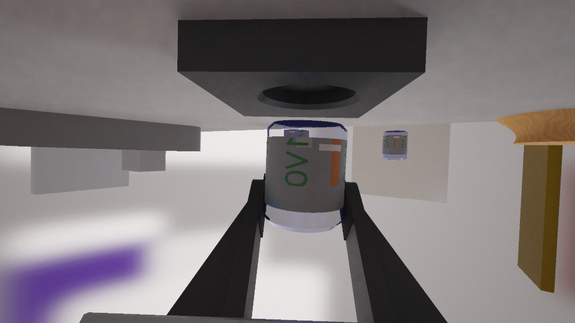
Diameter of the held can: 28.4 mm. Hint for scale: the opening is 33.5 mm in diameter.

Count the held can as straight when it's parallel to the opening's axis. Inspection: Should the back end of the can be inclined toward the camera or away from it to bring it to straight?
The back end should be inclined 1.9° toward the camera.

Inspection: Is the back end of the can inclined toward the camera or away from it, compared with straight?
The back end is inclined 1.9° away from the camera.
